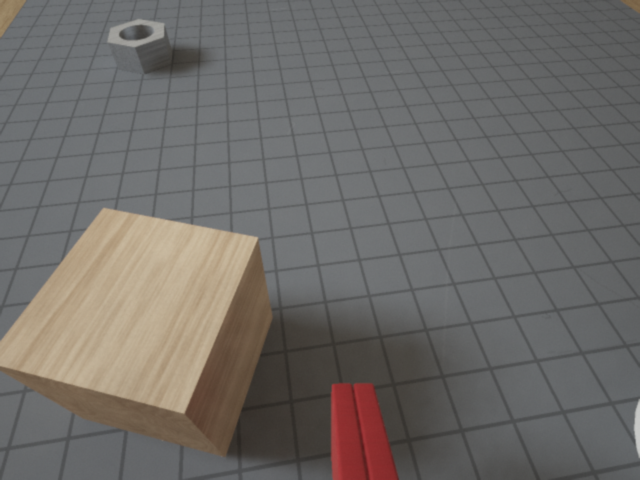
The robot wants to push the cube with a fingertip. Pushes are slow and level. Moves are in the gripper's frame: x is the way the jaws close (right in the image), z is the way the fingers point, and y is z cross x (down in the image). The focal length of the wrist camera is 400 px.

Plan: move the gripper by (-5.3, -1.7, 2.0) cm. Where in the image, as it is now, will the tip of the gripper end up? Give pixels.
(177, 329)

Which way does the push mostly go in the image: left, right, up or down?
left

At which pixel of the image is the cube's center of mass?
(165, 333)

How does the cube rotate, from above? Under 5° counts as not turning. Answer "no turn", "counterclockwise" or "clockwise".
no turn
